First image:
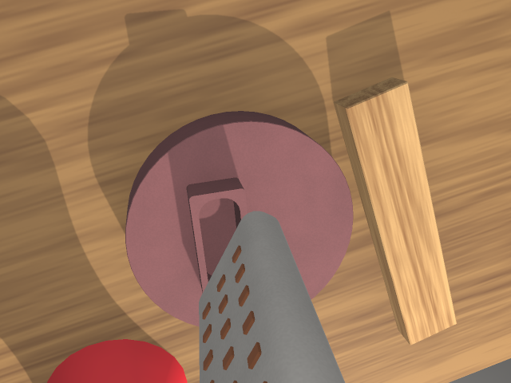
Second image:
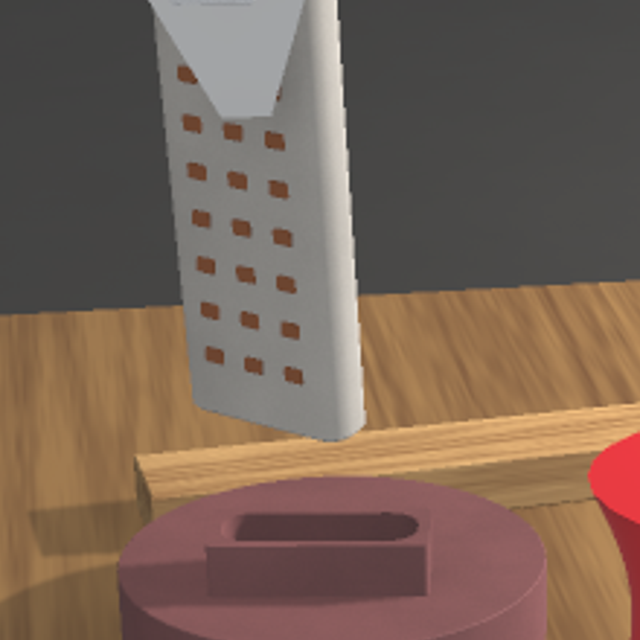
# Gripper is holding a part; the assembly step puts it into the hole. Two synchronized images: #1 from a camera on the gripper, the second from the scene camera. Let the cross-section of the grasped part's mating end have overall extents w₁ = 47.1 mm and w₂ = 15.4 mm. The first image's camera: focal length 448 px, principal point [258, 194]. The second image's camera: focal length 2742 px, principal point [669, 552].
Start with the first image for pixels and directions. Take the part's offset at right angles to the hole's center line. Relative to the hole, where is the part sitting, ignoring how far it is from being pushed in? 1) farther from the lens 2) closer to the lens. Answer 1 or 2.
2
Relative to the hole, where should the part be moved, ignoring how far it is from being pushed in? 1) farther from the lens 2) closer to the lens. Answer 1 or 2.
1
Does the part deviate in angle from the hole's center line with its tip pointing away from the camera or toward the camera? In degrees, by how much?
away, 3 deg
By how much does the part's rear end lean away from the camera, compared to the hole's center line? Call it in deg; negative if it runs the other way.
-3
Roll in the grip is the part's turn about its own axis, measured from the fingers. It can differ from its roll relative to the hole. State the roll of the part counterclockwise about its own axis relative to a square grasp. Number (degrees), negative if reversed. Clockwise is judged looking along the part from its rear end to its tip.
-31
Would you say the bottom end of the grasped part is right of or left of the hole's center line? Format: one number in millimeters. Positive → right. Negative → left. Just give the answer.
3.5
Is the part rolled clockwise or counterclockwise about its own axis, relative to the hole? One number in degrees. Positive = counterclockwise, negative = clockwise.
-32
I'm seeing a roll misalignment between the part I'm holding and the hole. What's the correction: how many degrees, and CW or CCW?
32° CCW
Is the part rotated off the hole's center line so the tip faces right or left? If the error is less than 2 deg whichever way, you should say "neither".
right
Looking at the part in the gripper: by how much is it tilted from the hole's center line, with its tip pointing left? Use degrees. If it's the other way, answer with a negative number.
-5
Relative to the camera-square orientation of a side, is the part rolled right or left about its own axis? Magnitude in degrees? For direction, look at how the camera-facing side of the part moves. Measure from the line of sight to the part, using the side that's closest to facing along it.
right, 35 deg
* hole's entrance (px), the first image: [224, 250]
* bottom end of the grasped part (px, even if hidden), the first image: [238, 265]
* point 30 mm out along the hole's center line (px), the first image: [236, 288]
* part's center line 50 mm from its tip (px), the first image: [254, 358]
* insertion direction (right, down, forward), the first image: [-0.22, -0.37, 0.90]
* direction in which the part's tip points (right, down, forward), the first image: [-0.13, -0.36, 0.93]
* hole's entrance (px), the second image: [319, 526]
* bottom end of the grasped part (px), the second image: [278, 415]
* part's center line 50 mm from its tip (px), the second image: [262, 228]
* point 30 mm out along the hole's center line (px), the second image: [315, 415]
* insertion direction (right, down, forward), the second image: [-0.02, 0.91, 0.41]
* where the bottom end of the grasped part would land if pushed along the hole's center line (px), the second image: [283, 524]
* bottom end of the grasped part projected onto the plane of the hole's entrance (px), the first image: [225, 230]
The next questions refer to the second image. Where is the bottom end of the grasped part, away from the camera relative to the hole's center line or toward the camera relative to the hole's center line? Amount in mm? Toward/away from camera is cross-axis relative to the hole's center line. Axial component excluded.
away, 2.5 mm
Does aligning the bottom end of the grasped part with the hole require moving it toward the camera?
yes
